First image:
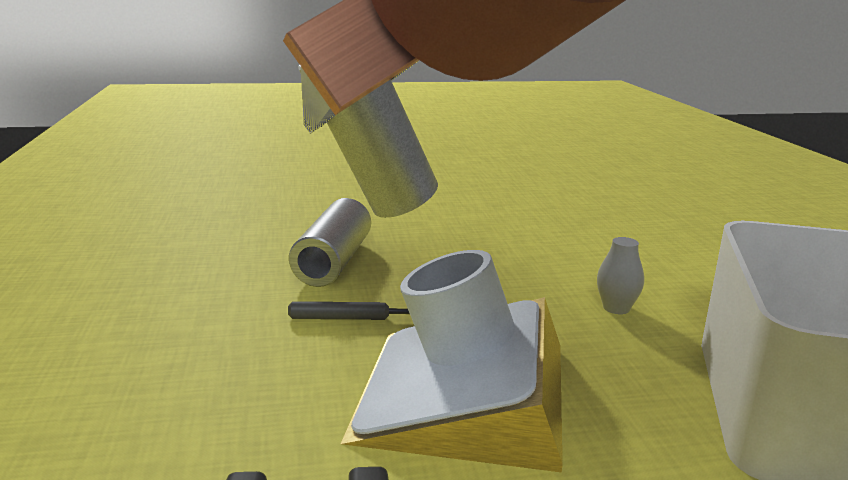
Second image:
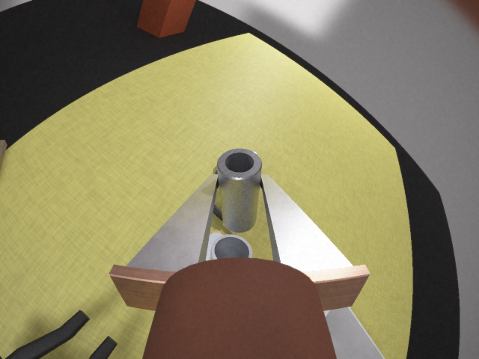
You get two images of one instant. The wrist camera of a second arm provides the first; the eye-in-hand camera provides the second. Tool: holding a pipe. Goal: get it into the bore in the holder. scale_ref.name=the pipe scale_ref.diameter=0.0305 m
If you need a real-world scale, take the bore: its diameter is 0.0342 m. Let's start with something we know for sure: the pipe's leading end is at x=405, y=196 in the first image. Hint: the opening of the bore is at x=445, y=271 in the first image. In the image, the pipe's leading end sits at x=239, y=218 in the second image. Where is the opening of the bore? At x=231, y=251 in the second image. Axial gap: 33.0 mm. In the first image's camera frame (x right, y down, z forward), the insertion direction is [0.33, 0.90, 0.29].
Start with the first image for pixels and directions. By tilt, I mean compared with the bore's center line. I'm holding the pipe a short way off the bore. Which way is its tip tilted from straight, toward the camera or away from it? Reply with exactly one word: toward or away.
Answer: away
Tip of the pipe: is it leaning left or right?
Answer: Right.
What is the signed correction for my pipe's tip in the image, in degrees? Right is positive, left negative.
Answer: -5°
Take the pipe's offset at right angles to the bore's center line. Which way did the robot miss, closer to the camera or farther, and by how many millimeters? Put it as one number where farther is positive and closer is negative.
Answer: +14 mm
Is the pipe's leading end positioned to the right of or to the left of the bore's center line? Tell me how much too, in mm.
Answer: 5 mm left
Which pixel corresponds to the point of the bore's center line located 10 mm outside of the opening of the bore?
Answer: x=437, y=250
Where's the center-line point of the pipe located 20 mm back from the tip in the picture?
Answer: x=386, y=157
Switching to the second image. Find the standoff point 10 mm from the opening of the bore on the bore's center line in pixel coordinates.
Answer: x=233, y=245
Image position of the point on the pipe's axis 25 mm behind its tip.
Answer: x=239, y=201
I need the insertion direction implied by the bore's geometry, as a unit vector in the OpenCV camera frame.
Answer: [-0.17, 0.76, 0.63]
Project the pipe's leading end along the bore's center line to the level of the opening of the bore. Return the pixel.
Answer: x=234, y=238
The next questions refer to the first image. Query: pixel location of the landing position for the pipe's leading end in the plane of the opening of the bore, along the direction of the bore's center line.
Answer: x=430, y=264
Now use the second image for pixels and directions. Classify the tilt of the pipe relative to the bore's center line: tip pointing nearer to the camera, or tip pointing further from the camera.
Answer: Further
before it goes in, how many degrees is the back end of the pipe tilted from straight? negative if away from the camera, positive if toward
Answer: +10°
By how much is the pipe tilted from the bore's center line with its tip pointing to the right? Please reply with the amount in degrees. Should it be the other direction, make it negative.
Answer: 8
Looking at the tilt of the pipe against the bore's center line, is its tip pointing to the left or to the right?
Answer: Right
